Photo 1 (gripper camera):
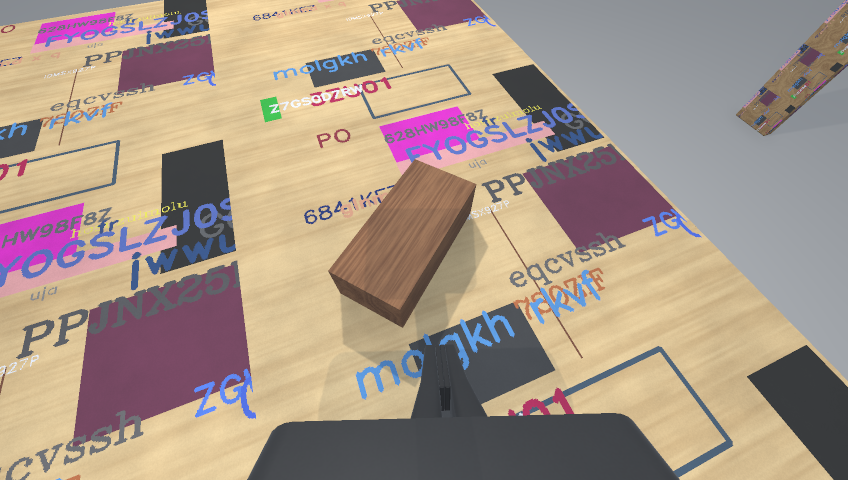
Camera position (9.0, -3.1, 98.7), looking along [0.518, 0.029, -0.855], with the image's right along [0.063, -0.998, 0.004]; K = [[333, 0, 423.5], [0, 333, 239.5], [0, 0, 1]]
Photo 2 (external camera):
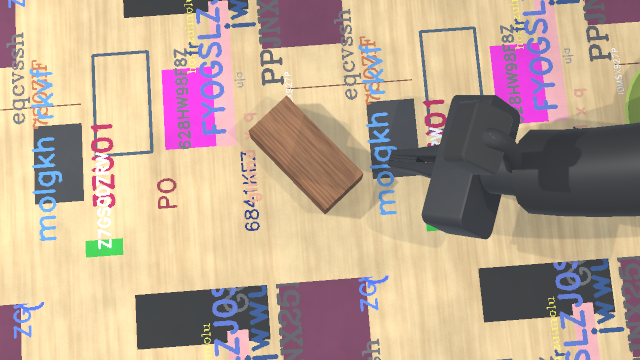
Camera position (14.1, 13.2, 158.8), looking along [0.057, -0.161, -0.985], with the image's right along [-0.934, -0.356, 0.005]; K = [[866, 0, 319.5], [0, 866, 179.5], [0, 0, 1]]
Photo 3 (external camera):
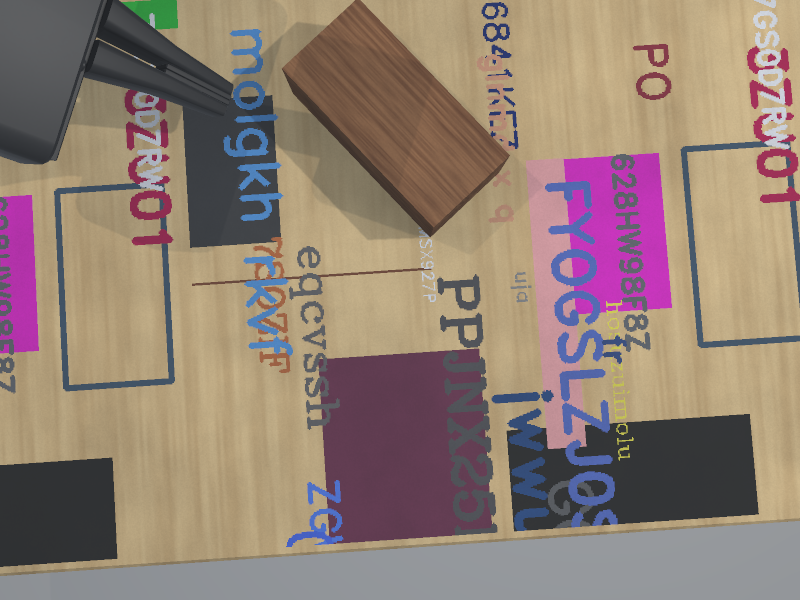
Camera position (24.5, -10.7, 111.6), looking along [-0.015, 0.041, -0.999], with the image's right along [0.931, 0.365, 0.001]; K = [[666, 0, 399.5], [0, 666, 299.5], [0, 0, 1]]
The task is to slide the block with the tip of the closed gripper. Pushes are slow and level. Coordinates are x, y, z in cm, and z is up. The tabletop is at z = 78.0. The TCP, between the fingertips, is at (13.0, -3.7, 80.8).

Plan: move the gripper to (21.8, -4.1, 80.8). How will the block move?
It slides, and turns counterclockwise by about 10° (seen from above).
